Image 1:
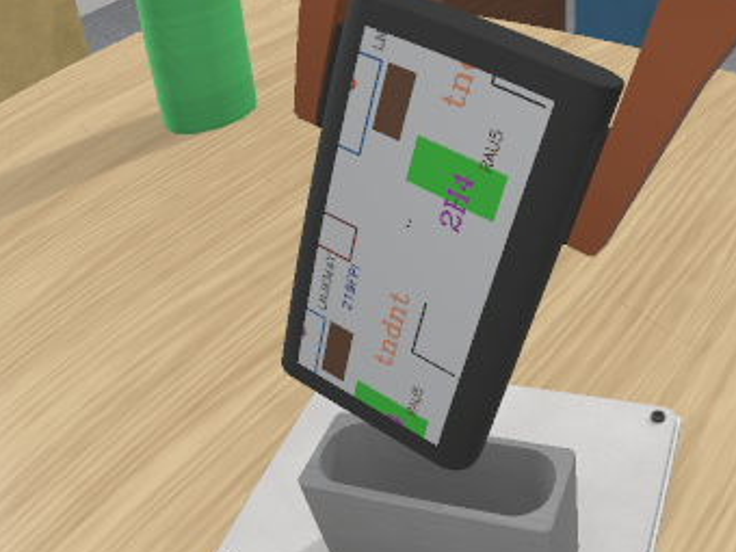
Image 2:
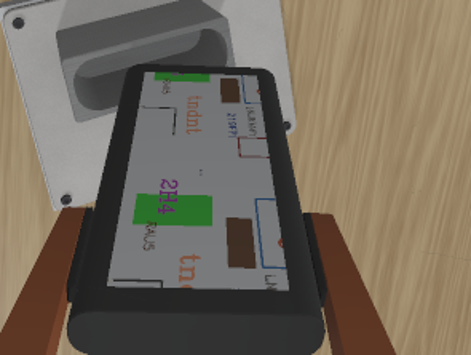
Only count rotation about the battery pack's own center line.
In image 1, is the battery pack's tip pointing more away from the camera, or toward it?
away
